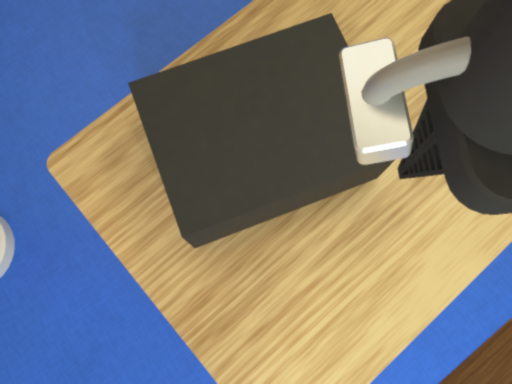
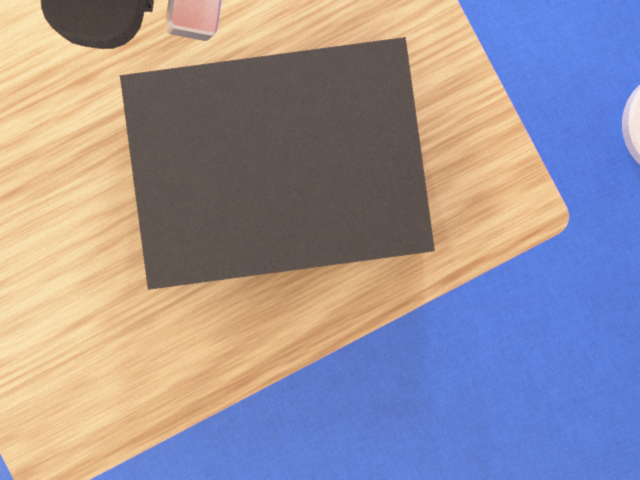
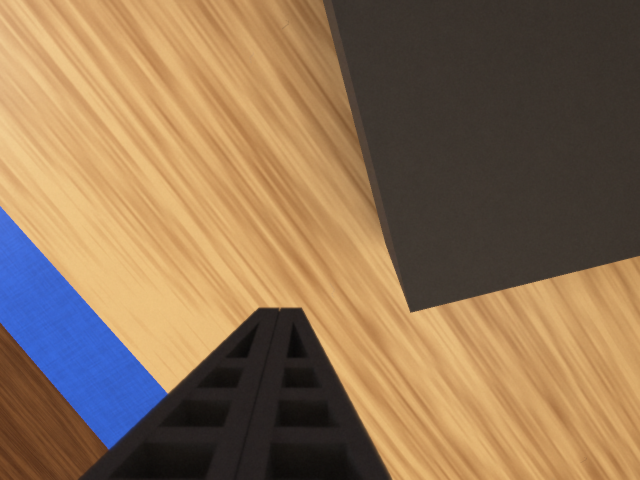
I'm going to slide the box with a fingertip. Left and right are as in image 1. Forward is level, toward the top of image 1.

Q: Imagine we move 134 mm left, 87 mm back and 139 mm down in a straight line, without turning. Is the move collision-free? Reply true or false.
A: true
